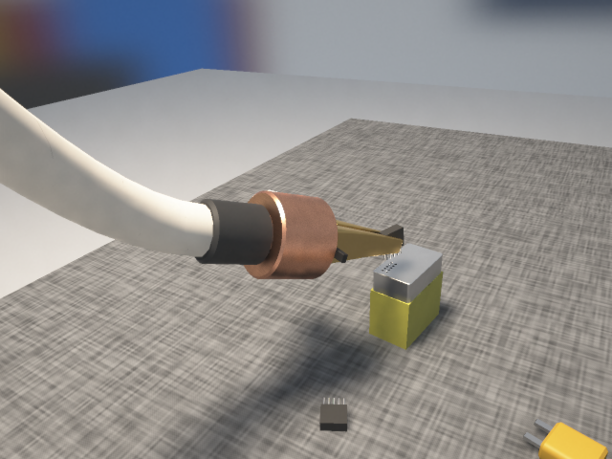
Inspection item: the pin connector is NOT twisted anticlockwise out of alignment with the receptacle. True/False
True

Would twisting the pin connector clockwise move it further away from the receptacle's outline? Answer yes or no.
Yes

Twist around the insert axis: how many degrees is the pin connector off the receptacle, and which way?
18°, clockwise

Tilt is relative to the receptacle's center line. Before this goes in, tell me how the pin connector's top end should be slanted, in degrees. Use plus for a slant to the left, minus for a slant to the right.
-5°

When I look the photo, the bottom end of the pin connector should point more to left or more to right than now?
left

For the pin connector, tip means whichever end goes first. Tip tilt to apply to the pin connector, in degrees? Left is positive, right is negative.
+5°

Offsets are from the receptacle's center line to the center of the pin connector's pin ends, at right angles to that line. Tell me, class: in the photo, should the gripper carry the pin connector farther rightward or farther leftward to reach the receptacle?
It should carry it farther leftward.

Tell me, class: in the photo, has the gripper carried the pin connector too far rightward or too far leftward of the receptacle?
It has carried it too far rightward.
